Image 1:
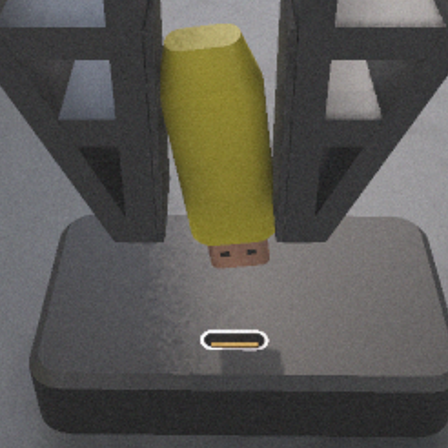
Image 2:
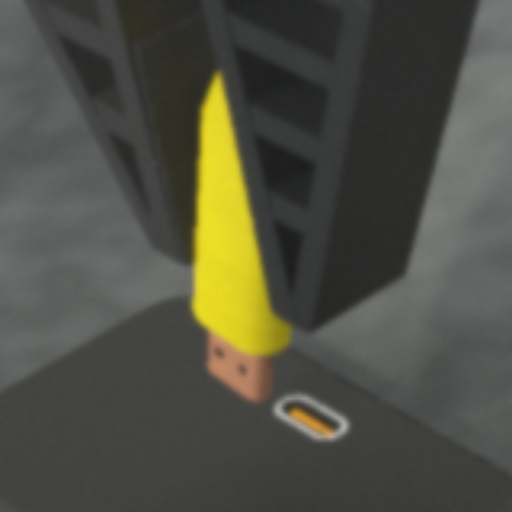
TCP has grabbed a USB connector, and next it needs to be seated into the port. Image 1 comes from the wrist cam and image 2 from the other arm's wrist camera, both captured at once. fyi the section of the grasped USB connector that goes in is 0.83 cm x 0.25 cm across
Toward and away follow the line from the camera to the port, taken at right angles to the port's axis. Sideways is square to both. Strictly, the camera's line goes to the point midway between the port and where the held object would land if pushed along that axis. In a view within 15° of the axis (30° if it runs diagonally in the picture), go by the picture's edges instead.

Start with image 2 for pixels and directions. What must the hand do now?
Swing the USB connector's top 12.2° left, pivoting on its leading end. Move the USB connector 6 mm right and 3 mm away from the camera. Then slide it straight in.

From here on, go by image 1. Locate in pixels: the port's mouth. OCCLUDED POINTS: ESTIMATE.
x=234, y=340

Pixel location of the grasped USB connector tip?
x=240, y=260

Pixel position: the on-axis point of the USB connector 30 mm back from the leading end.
x=211, y=93

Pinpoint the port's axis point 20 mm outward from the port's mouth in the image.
x=236, y=230

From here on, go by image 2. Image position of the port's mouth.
x=311, y=417

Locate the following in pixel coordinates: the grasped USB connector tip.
x=239, y=382

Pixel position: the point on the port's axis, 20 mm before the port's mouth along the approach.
x=279, y=266

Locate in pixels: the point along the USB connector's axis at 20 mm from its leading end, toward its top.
x=247, y=222

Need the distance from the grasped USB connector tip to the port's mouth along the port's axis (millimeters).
9 mm

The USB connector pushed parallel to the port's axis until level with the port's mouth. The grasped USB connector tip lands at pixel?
x=253, y=447

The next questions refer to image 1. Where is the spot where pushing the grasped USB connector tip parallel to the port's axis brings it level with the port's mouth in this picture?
x=239, y=305
